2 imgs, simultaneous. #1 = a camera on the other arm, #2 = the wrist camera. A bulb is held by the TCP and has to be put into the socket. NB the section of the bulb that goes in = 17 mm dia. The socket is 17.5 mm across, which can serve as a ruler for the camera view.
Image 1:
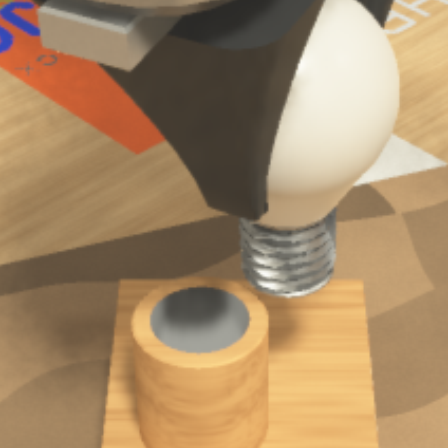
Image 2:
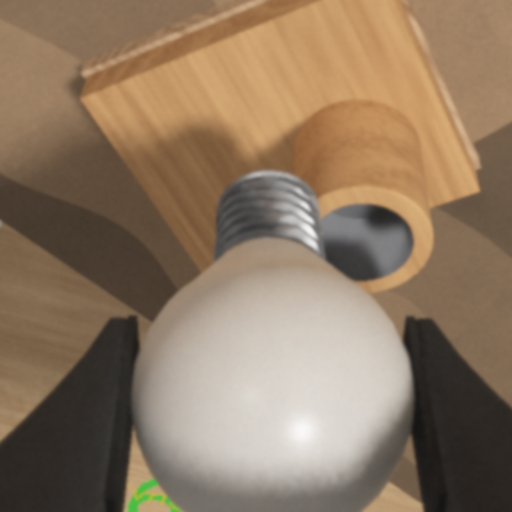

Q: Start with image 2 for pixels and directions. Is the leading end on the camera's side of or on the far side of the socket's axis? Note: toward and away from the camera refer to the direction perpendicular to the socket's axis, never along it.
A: camera's side

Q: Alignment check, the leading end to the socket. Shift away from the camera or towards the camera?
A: away

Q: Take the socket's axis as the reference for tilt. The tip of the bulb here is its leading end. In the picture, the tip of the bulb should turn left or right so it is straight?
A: right

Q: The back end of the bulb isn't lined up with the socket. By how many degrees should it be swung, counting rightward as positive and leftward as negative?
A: -3°
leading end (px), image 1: (288, 268)
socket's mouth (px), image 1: (199, 319)
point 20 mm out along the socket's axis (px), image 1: (196, 228)
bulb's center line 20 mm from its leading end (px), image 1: (287, 181)
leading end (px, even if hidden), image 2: (267, 208)
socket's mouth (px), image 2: (361, 243)
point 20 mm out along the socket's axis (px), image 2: (366, 330)
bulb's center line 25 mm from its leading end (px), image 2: (270, 321)
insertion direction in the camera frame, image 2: [0.03, -0.61, 0.79]
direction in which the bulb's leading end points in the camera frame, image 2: [-0.02, -0.61, 0.79]
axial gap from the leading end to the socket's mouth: 3.2 mm
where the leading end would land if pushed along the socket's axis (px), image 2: (268, 196)
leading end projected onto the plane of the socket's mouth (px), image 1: (288, 282)
